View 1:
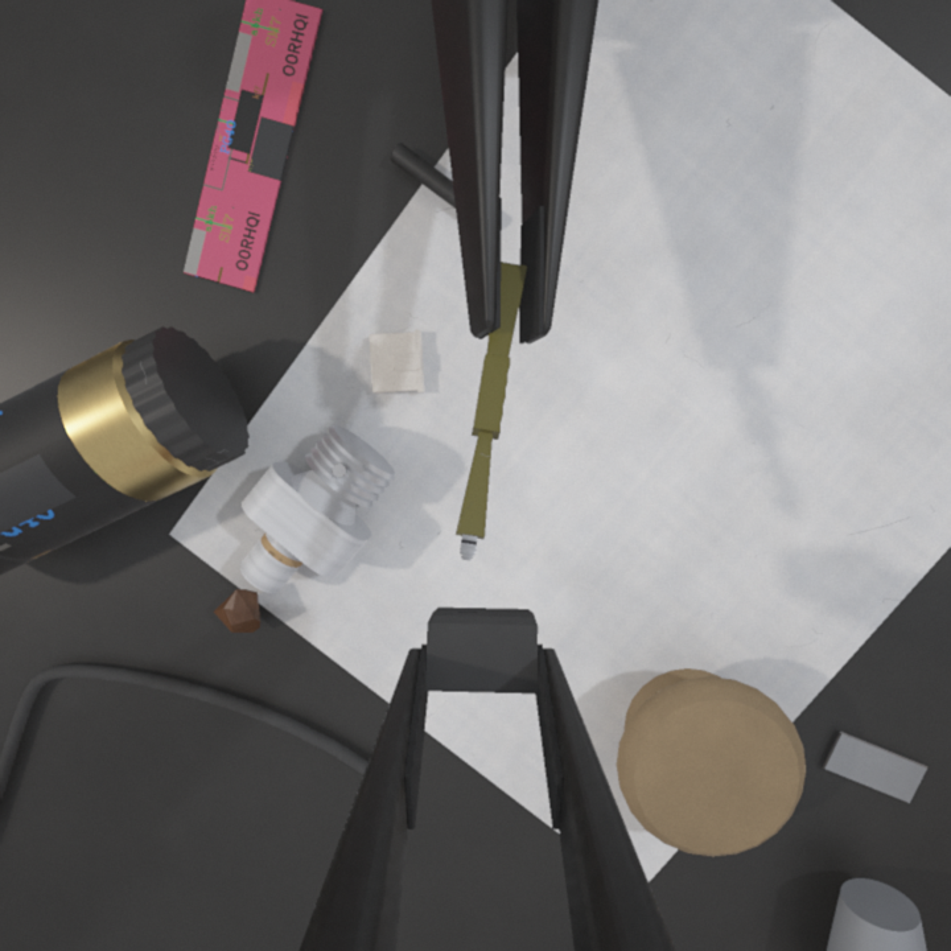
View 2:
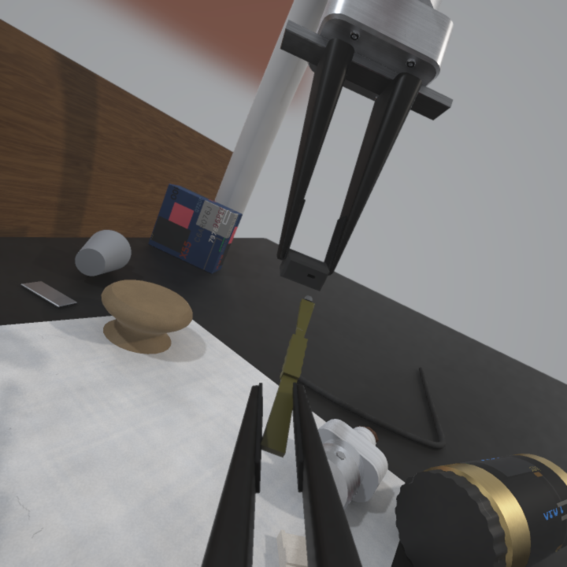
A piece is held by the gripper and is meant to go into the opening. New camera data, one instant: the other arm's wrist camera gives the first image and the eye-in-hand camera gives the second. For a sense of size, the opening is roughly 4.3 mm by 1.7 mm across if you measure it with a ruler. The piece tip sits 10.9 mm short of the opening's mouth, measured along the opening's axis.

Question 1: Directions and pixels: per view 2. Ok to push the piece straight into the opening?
No. Tilt the piece's rear end 16° to the right and 9° nearer to the camera, pivoting on its tip. Twist it 5° clockwise, as seen from its rear end. Shift the piece 4 mm to the right and 6 mm nearer to the camera. Then push it straight in.
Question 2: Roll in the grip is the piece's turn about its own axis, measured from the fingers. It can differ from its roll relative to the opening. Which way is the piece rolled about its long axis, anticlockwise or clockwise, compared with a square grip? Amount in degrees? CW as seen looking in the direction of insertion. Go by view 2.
Hard to tell from this view: somewhere between 22° clockwise and 9° anticlockwise. A closer look or another angle would help.
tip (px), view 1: (466, 560)
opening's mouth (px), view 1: (467, 612)
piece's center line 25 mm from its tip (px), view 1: (481, 462)
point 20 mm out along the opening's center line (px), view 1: (469, 523)
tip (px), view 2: (309, 296)
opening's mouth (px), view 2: (311, 276)
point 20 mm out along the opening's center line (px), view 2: (315, 291)
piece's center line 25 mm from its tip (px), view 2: (301, 328)
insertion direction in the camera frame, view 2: [-0.03, -0.38, 0.92]
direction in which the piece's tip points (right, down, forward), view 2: [0.20, -0.57, 0.80]
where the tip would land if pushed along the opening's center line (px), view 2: (307, 287)
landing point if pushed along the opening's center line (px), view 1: (465, 606)
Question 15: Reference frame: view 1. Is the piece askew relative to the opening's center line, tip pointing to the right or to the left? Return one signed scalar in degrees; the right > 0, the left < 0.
-8
